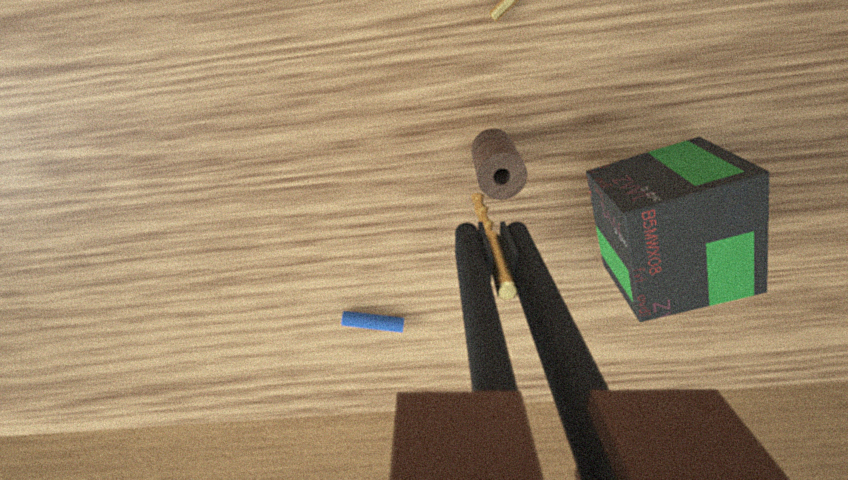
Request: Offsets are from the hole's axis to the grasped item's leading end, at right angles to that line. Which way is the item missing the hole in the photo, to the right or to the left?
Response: It's missing it to the left.
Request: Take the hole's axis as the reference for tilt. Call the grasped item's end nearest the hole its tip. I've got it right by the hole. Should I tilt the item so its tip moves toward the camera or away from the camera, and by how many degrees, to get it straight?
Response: Tip toward the camera, 2°
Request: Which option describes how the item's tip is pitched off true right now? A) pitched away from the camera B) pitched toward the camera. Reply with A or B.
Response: A
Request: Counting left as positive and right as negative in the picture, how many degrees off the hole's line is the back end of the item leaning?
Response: -2°
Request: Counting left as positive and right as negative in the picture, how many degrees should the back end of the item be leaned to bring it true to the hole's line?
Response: 2°
